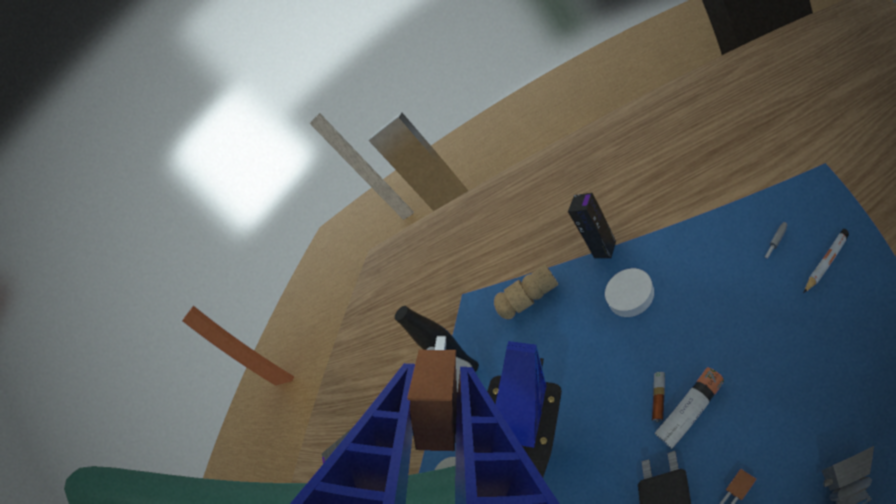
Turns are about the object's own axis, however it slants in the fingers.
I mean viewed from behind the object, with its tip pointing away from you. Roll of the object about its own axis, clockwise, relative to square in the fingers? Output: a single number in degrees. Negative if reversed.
-6
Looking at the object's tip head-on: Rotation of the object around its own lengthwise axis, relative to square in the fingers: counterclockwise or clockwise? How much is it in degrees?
Clockwise, 6°
